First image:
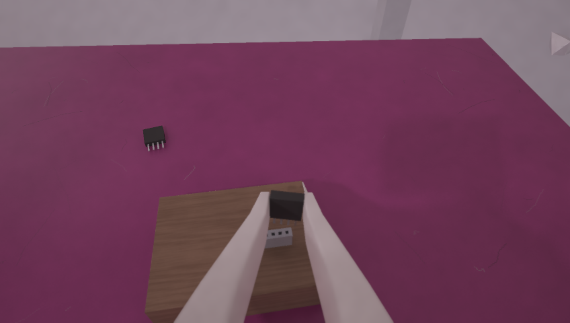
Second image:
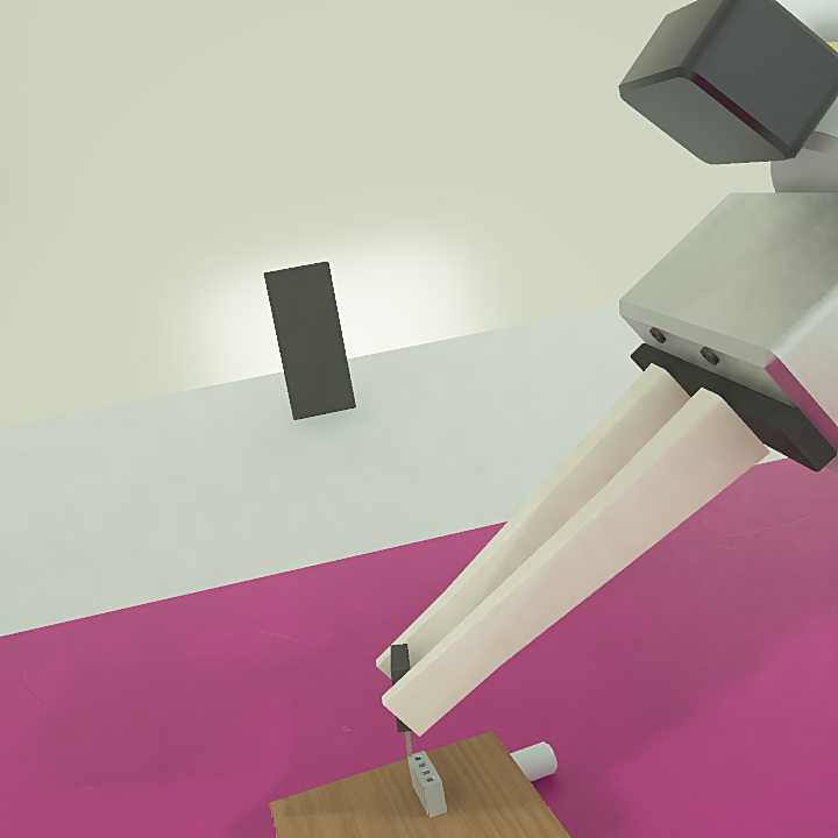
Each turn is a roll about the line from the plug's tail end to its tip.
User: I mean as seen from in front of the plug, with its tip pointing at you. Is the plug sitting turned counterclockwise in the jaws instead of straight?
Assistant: yes

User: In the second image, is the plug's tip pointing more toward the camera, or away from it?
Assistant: away

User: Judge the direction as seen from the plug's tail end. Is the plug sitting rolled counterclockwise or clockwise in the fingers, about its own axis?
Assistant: clockwise
